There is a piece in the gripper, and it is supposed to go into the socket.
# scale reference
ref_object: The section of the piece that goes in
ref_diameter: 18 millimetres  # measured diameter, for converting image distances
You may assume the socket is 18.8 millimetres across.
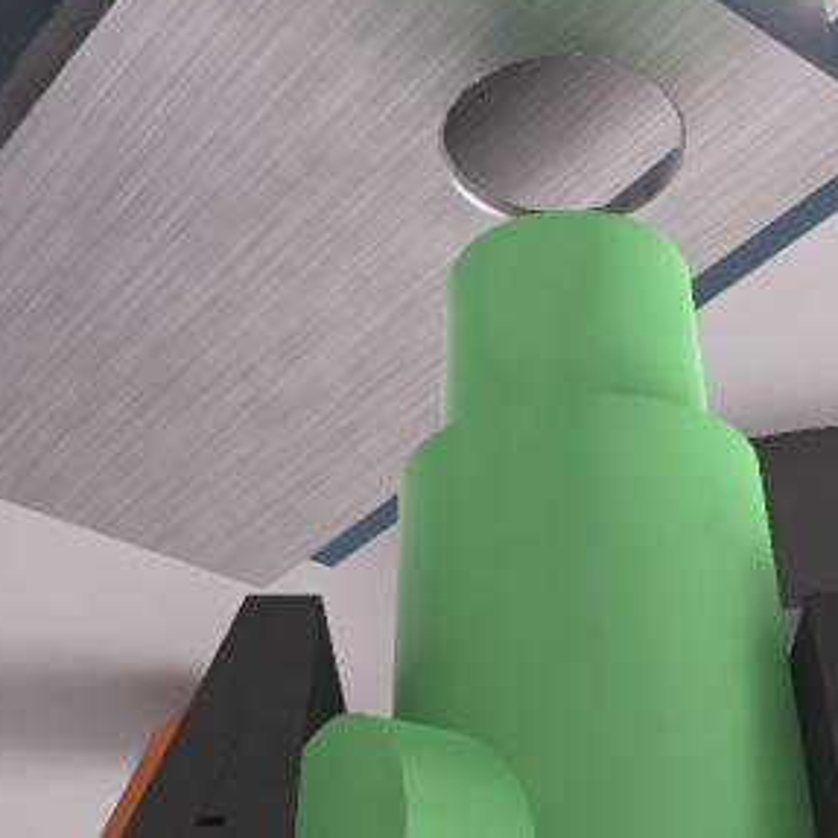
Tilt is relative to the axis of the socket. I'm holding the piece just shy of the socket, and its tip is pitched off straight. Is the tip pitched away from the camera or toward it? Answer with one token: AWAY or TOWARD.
TOWARD
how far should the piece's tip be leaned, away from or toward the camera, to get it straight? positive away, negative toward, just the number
+6°
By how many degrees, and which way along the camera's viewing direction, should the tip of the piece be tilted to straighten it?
6° away from the camera
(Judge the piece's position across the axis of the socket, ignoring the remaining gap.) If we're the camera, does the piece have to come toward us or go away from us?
toward us
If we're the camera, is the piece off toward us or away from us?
away from us
